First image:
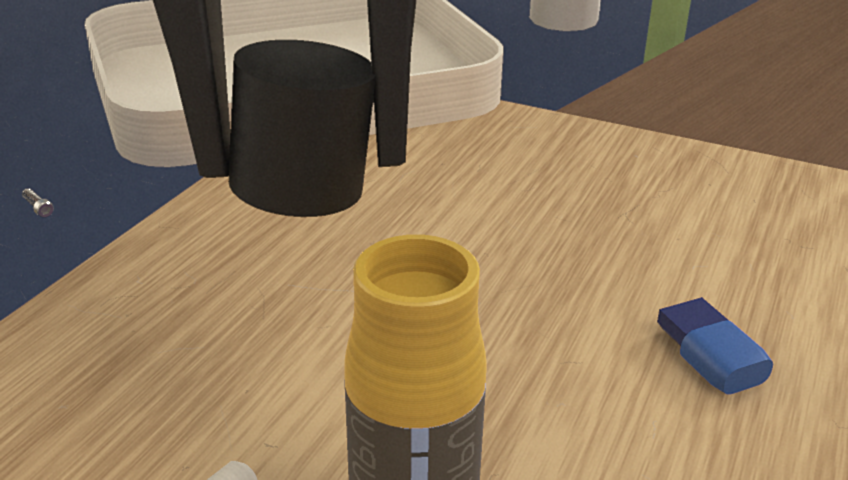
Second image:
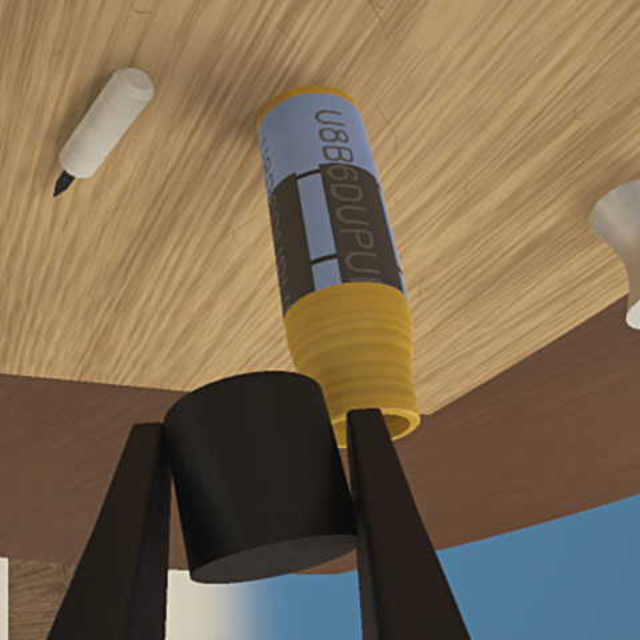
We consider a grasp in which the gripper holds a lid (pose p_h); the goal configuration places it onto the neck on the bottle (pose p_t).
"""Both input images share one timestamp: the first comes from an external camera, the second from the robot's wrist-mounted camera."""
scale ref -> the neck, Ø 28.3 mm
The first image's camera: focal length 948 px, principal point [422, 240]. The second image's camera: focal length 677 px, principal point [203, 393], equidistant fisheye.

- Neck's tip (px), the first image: [416, 266]
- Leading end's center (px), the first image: [296, 185]
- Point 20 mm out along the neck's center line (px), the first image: [417, 188]
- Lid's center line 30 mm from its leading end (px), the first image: [305, 70]
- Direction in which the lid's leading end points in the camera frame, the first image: [-0.14, 0.86, 0.49]
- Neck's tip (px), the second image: [365, 431]
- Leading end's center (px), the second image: [243, 410]
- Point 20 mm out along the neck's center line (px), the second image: [375, 509]
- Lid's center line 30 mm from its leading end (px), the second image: [274, 552]
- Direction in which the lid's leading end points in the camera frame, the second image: [-0.18, -0.88, 0.44]
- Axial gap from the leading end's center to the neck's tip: 3.4 mm
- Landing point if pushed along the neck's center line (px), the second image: [242, 394]
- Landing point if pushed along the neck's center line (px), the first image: [296, 197]
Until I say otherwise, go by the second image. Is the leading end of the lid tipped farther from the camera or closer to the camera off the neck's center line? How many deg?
Farther, 2°
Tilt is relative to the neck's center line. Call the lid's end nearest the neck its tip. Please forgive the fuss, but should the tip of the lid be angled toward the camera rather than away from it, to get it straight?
Yes
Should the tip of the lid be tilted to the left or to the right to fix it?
The tip should be tilted to the right.
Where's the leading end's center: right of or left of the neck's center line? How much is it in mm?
Left, 26.5 mm
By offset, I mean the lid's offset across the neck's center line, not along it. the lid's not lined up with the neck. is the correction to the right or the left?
to the right
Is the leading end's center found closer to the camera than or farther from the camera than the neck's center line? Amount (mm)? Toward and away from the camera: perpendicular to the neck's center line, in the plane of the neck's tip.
Closer, 33.4 mm
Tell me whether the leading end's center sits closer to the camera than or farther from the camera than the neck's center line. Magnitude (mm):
Closer, 33.4 mm
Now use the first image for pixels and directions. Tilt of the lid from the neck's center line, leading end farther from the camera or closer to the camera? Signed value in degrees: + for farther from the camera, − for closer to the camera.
-3
